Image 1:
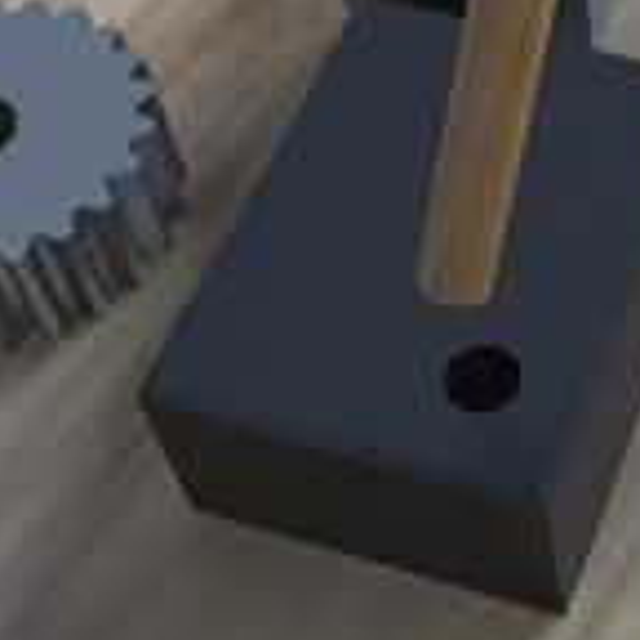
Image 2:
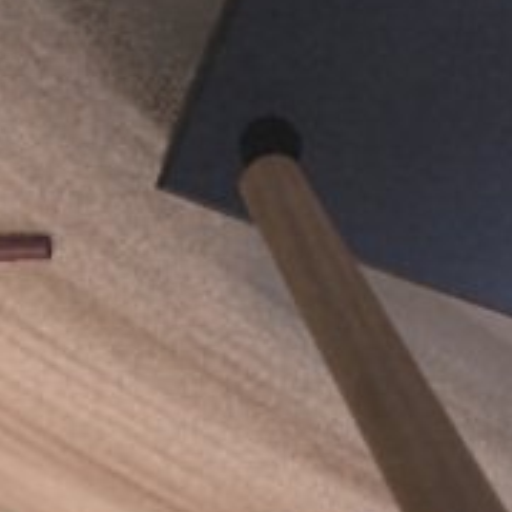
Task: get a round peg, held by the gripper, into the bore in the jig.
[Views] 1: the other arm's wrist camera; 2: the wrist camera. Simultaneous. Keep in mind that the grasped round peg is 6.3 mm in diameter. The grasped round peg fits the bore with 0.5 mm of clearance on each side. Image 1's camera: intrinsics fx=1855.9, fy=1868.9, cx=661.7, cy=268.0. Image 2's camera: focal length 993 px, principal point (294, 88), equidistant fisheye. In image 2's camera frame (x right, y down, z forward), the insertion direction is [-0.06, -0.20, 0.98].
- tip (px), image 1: (454, 282)
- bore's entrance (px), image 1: (482, 378)
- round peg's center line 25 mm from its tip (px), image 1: (505, 30)
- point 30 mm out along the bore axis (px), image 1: (441, 174)
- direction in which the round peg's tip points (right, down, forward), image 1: [-0.22, 0.76, 0.61]
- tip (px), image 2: (270, 182)
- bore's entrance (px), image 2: (270, 146)
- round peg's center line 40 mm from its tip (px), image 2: (436, 481)
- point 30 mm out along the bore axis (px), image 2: (282, 235)
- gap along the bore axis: 16.2 mm
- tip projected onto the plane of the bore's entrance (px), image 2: (265, 141)
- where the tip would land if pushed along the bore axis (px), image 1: (475, 384)
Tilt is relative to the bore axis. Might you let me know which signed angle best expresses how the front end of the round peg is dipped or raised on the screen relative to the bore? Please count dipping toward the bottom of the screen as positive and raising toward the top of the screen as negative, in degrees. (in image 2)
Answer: -16°
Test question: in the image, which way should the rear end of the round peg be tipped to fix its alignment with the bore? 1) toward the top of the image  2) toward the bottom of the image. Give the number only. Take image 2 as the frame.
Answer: 1
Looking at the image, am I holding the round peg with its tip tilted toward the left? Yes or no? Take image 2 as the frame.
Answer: Yes
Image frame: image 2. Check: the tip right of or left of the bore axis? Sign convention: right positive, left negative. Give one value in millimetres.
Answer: -0.5
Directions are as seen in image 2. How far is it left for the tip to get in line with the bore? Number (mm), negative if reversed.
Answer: -0.5
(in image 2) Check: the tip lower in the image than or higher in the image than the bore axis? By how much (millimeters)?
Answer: higher, 0.7 mm
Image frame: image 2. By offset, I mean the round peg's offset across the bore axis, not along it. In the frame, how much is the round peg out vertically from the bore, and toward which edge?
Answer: 0.7 mm, toward the top edge
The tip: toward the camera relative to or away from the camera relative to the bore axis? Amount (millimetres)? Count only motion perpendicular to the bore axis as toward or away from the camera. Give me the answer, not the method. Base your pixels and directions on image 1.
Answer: toward, 0.4 mm
